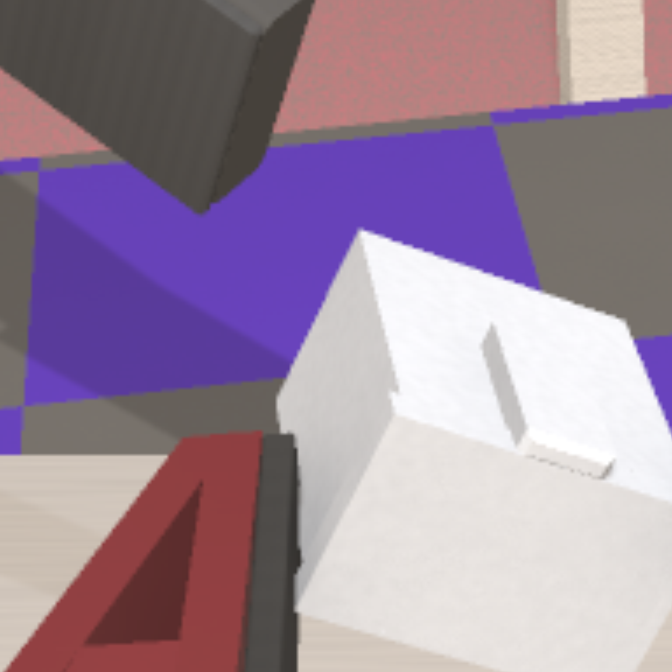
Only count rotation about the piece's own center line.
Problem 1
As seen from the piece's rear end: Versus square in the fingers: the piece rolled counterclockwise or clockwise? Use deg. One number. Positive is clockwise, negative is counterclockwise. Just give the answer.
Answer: +28

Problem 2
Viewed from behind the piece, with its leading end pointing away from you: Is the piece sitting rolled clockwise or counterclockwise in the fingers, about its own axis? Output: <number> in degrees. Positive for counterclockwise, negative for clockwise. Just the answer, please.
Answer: -28
